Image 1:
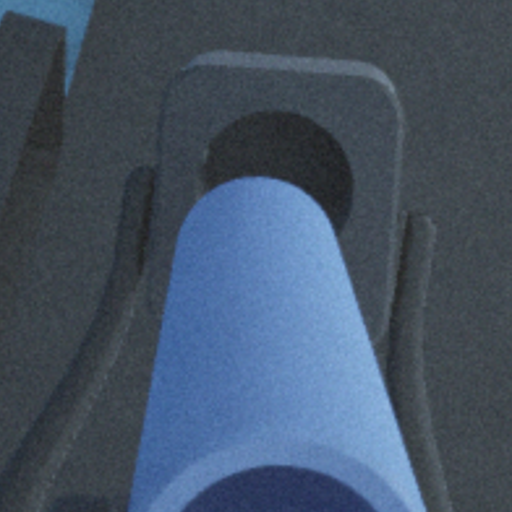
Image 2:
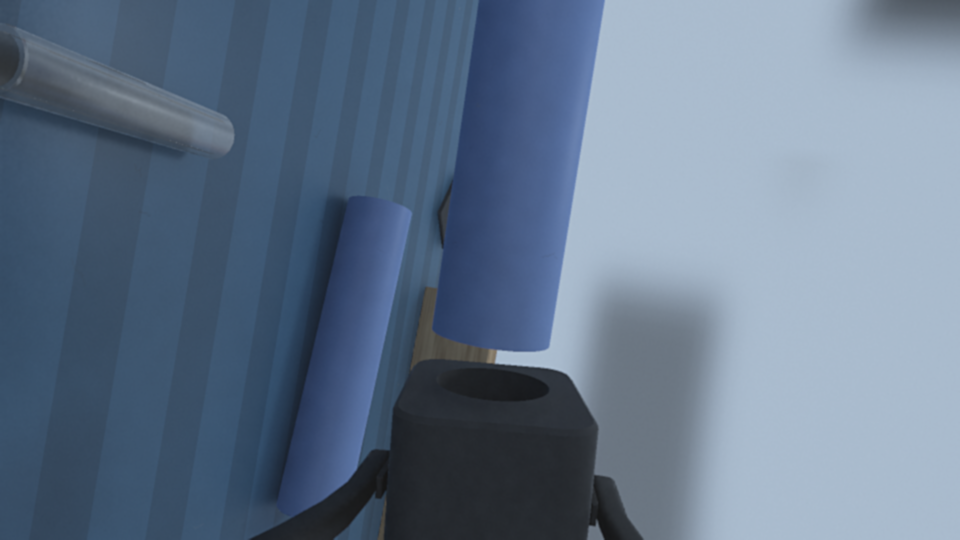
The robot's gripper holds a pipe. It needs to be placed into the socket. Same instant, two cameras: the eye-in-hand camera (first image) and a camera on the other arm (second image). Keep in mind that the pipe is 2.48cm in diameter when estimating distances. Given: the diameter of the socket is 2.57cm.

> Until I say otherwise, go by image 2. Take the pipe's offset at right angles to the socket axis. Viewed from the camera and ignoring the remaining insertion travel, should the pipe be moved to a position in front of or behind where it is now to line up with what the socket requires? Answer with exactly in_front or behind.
behind
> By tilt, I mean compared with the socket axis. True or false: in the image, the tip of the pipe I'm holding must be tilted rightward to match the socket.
True
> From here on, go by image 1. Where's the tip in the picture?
(256,257)
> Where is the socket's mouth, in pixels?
(274,189)
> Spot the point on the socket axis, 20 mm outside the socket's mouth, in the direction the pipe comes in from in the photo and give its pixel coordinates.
(269,211)
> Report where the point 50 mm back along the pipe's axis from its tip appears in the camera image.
(262,349)
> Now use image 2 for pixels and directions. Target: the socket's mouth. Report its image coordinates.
(492,383)
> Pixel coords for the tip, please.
(490,336)
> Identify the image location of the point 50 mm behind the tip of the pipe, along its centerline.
(527,95)
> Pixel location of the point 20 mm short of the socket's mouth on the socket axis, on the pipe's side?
(500,295)
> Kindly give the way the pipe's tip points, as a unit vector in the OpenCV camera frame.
[-0.15, 0.99, 0.08]
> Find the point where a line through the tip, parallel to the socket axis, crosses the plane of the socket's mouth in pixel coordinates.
(485,393)
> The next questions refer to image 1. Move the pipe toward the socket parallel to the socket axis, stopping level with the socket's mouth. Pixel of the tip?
(260,240)
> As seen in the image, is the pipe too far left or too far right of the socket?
Too far left
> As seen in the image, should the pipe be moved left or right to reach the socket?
Right
